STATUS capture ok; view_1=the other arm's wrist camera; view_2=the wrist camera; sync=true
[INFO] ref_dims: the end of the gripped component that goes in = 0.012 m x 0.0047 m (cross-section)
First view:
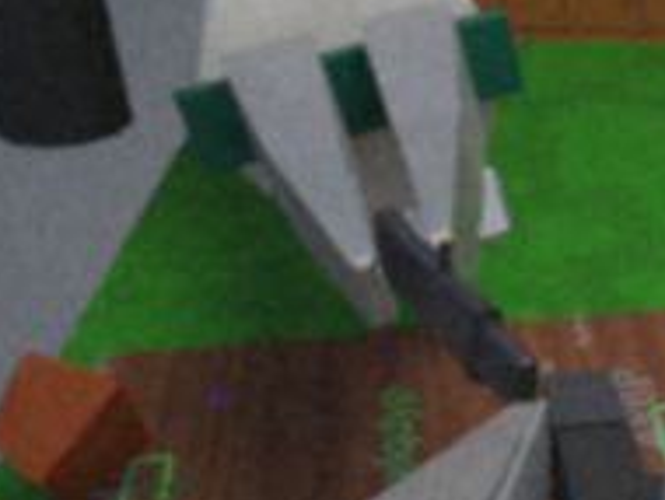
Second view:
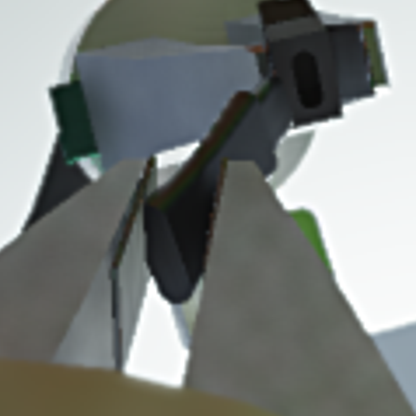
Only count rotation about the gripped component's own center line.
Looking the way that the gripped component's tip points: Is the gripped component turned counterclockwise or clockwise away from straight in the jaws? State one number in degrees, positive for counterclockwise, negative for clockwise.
18
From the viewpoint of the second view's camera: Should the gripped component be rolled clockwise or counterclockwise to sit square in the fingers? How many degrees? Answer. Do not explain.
18° clockwise
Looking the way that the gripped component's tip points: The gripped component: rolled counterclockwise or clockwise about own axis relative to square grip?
Counterclockwise
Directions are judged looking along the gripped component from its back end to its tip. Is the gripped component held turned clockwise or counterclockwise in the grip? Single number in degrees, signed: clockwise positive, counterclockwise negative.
-18
